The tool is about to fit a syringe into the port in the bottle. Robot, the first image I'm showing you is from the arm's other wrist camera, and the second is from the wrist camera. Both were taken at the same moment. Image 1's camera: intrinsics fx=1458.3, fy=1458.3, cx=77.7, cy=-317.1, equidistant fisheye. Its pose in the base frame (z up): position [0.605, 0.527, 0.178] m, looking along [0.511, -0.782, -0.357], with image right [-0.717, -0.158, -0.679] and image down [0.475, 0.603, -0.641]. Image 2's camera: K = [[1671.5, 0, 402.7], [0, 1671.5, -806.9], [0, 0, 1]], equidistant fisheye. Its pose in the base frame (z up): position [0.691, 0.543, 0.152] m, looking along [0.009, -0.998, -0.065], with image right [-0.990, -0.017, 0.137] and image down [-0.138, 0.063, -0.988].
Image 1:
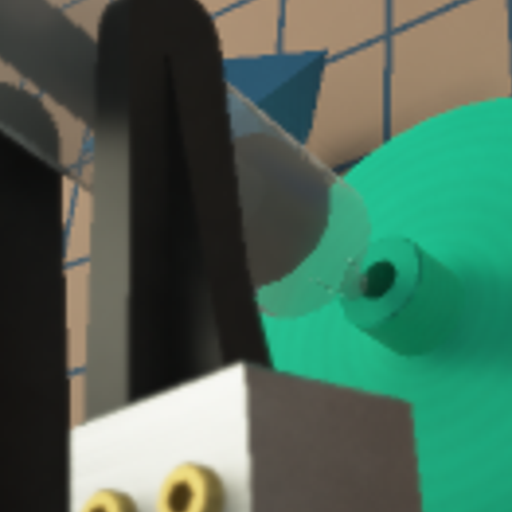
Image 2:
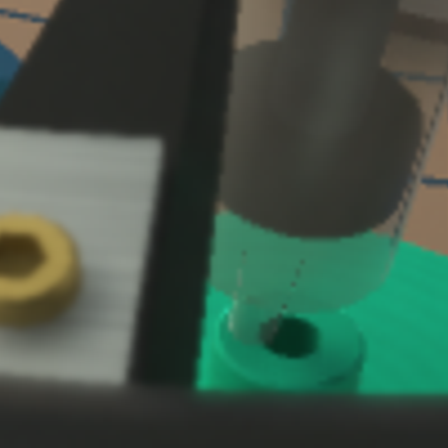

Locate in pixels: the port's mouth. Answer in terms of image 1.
(377, 279)

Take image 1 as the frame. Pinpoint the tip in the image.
(354, 286)

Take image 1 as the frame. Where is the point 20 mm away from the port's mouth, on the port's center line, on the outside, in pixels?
(267, 199)

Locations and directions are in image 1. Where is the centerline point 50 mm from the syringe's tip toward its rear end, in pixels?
(75, 70)

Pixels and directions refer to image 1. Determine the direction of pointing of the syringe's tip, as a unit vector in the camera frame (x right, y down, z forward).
[0.62, 0.64, 0.45]

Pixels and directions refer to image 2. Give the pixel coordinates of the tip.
(251, 329)

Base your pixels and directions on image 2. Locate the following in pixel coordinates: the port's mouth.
(290, 336)

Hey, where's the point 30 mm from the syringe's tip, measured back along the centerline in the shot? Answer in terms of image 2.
(335, 37)

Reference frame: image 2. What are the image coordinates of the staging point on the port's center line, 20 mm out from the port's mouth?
(321, 138)

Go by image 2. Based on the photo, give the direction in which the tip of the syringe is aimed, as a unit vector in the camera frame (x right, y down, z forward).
[-0.23, 0.97, 0.13]

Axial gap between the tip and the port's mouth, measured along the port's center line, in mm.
0.3 mm

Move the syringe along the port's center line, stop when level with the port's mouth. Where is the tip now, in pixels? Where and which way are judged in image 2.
(251, 332)

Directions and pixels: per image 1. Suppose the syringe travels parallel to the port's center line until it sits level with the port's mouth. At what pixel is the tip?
(356, 287)

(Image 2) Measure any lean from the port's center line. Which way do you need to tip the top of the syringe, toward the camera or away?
away

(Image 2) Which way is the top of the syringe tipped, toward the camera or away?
toward

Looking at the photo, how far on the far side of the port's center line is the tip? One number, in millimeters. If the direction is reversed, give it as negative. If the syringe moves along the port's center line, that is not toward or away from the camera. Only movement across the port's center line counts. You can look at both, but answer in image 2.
-0.2

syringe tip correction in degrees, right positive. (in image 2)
5

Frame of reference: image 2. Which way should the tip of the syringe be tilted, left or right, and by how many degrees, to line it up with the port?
Right, 5 degrees

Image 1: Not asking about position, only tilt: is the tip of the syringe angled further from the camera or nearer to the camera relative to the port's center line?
Further
